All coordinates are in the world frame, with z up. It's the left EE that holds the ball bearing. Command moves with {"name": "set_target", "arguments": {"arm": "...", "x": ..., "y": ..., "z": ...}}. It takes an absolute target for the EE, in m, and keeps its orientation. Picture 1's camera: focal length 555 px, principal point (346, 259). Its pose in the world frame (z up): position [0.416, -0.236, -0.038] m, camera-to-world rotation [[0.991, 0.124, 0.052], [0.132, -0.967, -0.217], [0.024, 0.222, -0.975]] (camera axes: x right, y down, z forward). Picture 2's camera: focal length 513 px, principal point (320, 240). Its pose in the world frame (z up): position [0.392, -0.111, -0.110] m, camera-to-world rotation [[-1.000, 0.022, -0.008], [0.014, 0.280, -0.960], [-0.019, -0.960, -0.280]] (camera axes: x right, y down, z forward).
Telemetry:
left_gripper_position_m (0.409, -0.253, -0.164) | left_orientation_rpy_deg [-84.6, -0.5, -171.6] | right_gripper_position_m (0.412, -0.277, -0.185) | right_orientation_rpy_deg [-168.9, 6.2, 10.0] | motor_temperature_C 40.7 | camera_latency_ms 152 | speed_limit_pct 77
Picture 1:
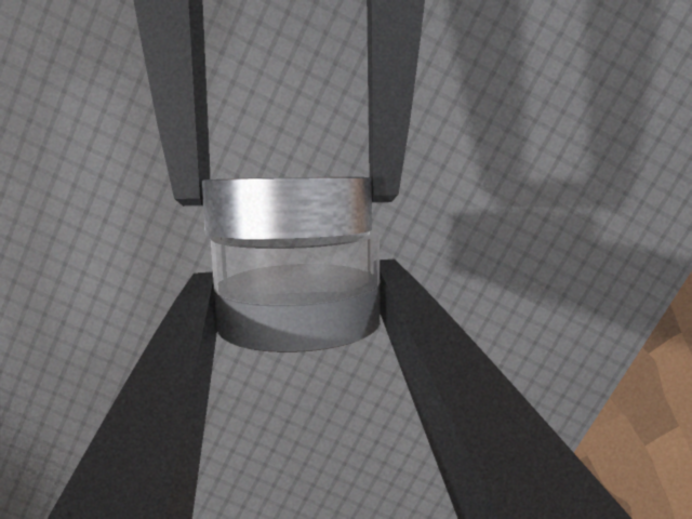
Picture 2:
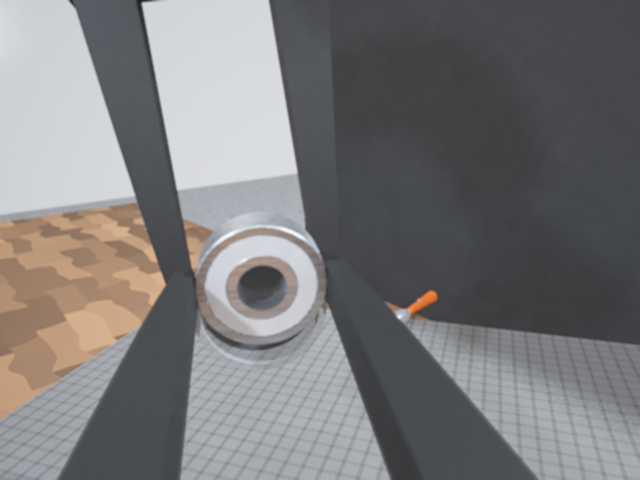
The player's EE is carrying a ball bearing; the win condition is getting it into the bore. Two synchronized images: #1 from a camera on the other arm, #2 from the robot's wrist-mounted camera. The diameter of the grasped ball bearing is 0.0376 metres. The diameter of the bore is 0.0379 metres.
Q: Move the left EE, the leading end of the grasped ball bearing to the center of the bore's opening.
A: {"name": "set_target", "arguments": {"arm": "left", "x": 0.410, "y": -0.256, "z": -0.179}}
